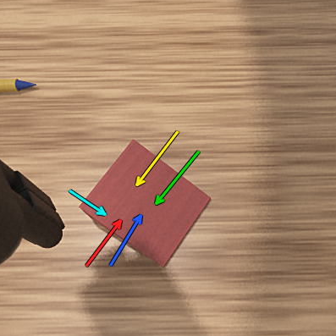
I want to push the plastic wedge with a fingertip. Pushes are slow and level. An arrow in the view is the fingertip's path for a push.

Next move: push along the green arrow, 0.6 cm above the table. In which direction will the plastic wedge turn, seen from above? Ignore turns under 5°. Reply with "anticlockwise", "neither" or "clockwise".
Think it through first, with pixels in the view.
The push goes from [198, 152] to [156, 203].
In the view, it goes mostly down.
The center of mass is at [139, 198].
The push's line passes right of the center of mass.
Pushing down, right of the center of mass, turns it clockwise.
Answer: clockwise
